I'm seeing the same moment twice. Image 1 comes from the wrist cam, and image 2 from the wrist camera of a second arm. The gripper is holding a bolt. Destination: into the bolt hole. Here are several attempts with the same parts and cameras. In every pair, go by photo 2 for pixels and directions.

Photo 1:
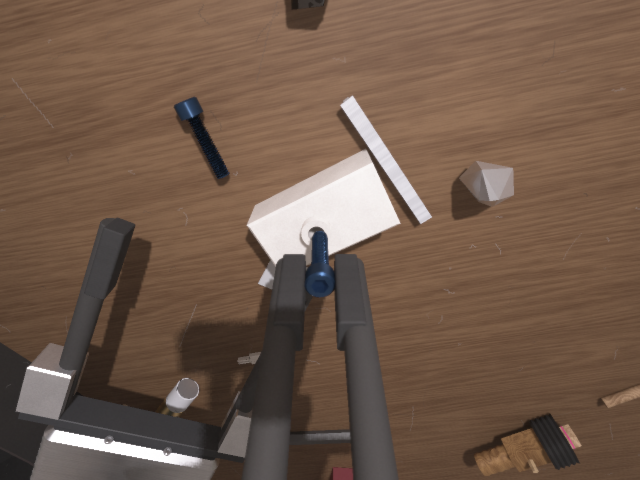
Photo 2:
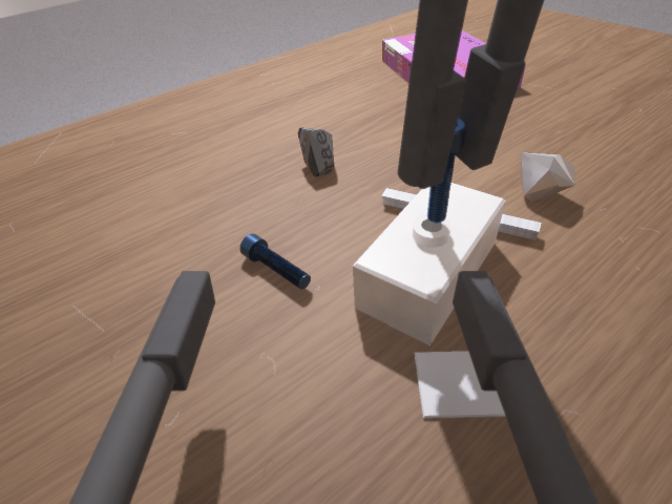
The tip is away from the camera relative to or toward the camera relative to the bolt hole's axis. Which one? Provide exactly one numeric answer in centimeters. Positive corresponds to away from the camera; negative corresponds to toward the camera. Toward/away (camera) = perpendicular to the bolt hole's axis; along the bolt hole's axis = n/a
0.12
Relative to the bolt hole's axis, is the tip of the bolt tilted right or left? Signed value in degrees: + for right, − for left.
0.0
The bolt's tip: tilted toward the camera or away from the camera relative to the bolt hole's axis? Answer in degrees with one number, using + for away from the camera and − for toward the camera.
0.0
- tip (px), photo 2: [436, 217]
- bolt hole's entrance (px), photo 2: [431, 225]
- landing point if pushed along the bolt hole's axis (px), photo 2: [435, 223]
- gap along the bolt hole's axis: 0.35 cm

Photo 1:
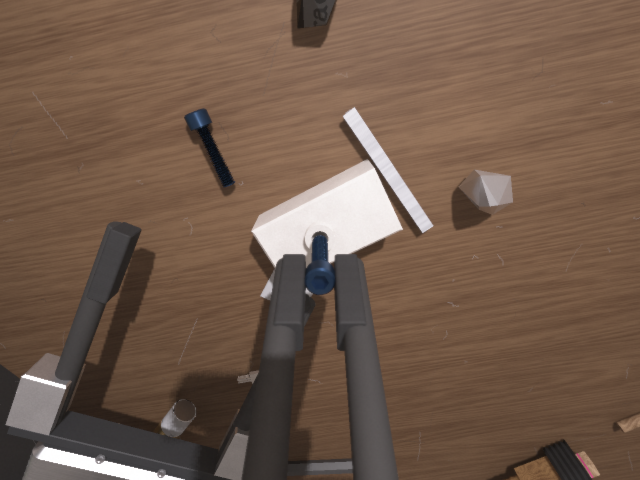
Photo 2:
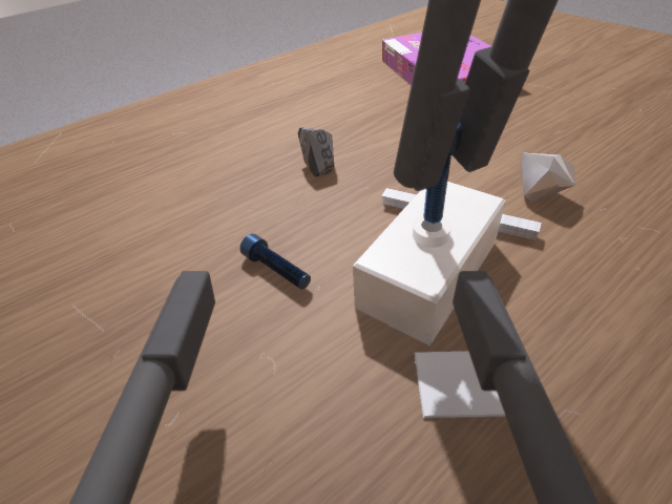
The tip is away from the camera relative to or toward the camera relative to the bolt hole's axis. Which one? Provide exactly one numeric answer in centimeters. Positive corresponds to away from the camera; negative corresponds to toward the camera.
0.00
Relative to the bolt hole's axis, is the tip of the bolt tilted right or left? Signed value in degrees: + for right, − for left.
0.0
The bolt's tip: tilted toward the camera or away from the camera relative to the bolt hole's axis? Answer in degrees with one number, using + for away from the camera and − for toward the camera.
0.0
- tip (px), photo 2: [432, 217]
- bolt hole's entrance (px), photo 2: [431, 225]
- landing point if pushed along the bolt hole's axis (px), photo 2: [431, 225]
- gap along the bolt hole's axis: 0.40 cm

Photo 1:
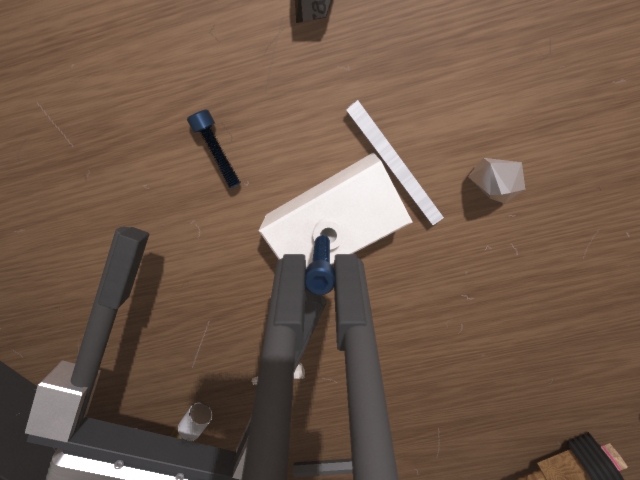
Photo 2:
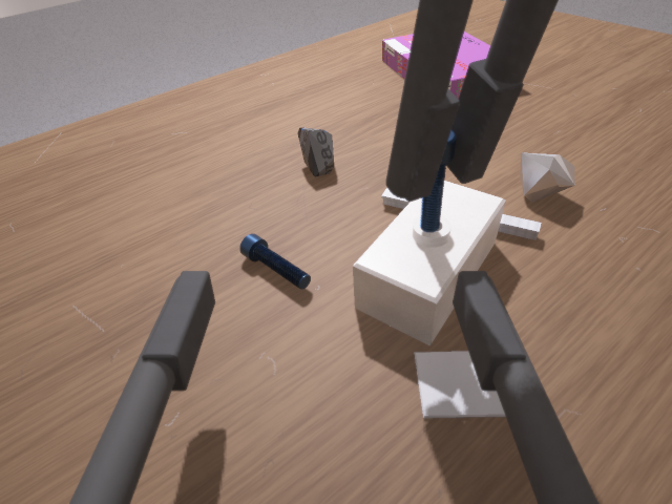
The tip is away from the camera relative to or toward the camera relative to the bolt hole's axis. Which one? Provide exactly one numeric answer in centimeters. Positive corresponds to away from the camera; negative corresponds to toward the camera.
-0.39
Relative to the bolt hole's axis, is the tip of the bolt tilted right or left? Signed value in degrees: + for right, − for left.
1.1
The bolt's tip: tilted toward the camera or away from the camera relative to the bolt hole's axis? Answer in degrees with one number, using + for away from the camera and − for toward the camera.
1.0
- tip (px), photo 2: [429, 226]
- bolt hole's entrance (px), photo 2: [431, 225]
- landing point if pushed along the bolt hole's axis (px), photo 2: [429, 231]
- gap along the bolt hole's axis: 0.23 cm

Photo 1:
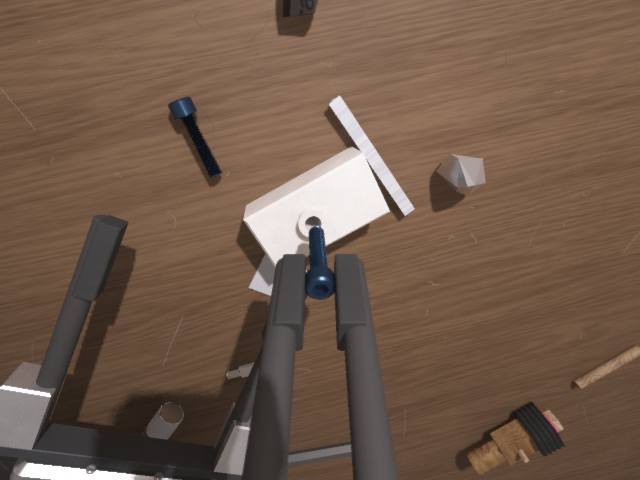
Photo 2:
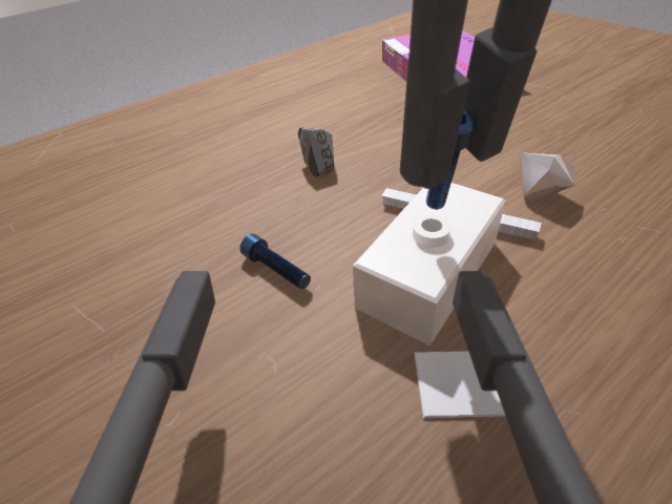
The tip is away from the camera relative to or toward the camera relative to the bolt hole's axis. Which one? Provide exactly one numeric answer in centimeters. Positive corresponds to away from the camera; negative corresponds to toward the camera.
-0.01
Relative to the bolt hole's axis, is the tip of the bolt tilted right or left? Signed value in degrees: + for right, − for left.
-4.7
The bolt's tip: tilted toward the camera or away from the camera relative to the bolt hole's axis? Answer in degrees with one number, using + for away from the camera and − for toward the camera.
12.8
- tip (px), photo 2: [435, 202]
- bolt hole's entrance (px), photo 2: [431, 225]
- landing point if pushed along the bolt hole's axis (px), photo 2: [432, 225]
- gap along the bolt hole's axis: 1.19 cm

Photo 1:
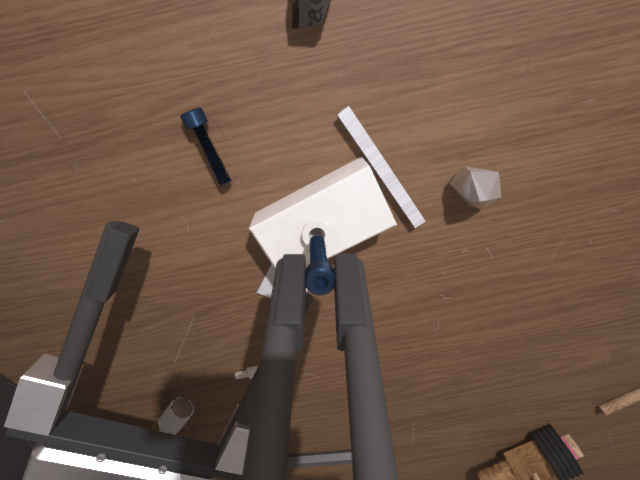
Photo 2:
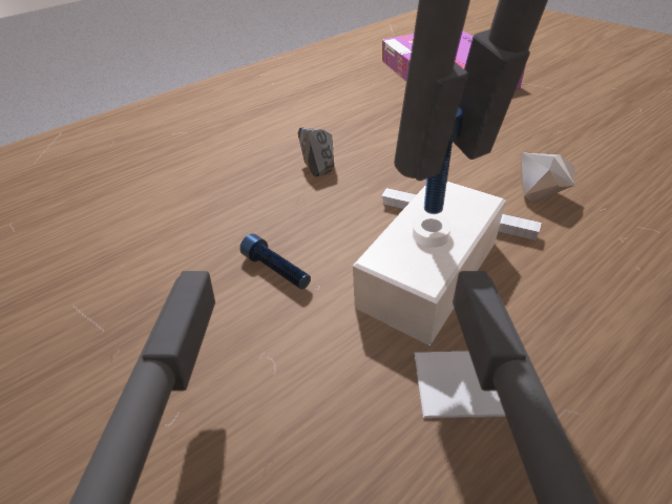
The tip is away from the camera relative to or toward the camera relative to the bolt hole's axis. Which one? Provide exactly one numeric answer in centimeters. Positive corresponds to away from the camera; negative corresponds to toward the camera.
-0.01
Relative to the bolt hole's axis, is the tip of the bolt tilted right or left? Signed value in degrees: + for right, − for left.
0.0
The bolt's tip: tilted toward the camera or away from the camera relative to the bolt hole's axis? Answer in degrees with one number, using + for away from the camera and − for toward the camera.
0.0
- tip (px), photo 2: [433, 208]
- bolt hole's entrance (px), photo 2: [431, 225]
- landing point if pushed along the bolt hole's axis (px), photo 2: [431, 225]
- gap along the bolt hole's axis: 0.87 cm

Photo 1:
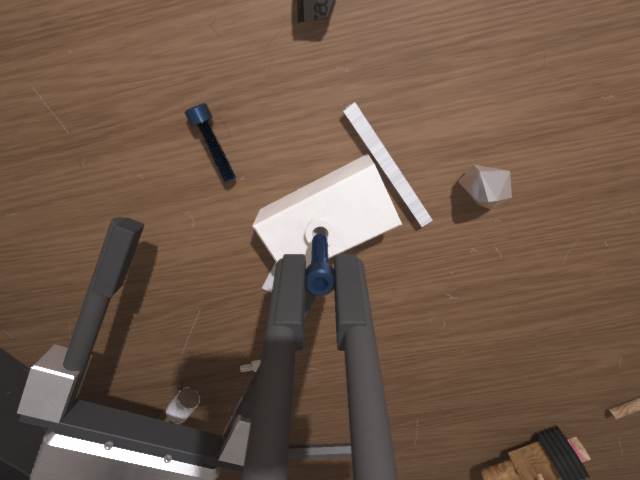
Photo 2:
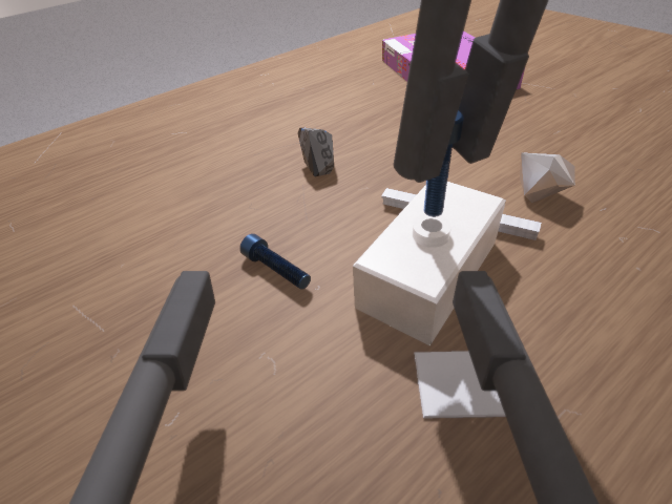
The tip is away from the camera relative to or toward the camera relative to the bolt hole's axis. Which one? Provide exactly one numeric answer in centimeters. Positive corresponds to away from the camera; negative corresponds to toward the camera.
-0.02
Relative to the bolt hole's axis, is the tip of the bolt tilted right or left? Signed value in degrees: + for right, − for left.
-0.1
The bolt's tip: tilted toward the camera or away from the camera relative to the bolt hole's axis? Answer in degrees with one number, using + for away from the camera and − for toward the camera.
-0.1
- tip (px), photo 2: [433, 211]
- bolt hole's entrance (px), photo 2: [431, 225]
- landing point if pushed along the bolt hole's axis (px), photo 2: [431, 225]
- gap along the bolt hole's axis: 0.74 cm
